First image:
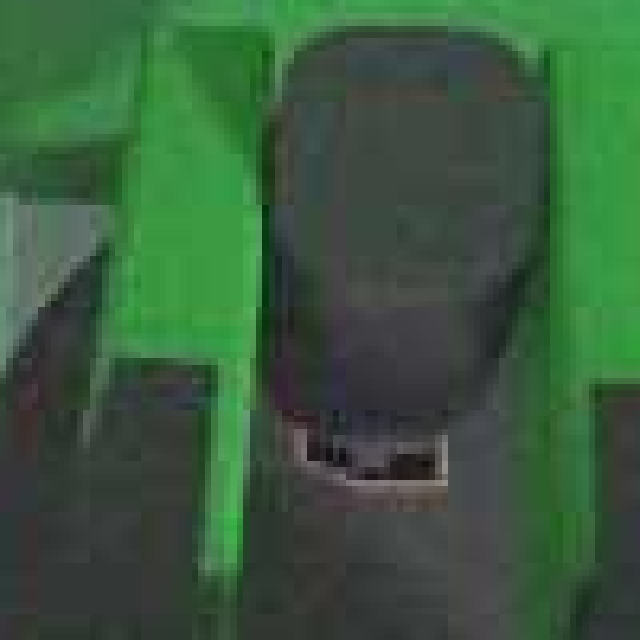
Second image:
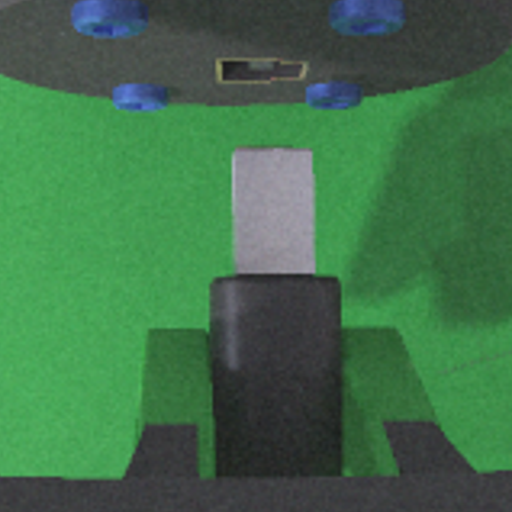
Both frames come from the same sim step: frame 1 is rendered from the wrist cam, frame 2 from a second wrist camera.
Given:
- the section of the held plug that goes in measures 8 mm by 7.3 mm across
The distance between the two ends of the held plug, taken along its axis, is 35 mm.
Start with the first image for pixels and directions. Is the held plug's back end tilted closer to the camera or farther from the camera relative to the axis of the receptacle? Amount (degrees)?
0 degrees
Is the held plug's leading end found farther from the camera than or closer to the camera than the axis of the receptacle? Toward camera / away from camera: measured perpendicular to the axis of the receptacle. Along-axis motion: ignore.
closer
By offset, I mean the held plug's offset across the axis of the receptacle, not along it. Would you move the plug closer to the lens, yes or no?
No
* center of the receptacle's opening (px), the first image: (373, 413)
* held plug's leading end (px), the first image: (367, 387)
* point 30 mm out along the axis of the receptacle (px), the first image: (410, 242)
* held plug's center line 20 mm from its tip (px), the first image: (387, 270)
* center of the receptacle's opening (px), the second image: (261, 70)
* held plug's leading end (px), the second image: (271, 152)
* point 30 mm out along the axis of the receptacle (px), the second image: (263, 380)
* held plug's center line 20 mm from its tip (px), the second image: (274, 362)
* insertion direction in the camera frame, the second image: [0.00, -0.98, 0.17]
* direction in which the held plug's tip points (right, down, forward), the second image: [-0.01, -0.98, 0.17]
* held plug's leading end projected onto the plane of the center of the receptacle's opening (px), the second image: (270, 68)
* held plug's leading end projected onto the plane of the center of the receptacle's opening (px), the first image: (359, 426)
